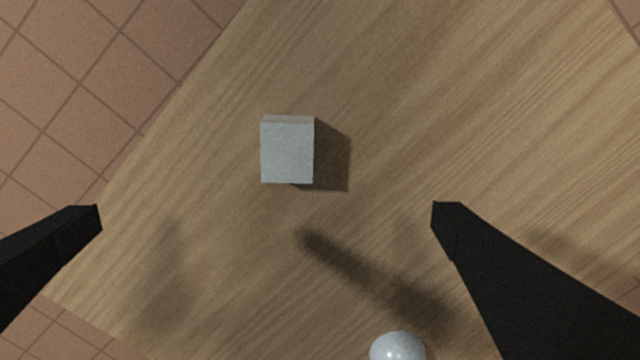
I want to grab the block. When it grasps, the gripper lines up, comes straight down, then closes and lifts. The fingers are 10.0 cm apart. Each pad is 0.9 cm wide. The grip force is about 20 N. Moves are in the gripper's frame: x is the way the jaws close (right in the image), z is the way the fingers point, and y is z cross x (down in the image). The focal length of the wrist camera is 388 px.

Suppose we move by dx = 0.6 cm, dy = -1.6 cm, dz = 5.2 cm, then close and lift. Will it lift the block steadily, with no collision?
Yes

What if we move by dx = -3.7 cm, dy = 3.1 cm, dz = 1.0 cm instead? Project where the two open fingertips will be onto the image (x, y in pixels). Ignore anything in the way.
(27, 283) and (309, 280)

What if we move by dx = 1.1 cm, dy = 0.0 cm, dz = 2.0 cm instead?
(162, 189) and (447, 186)
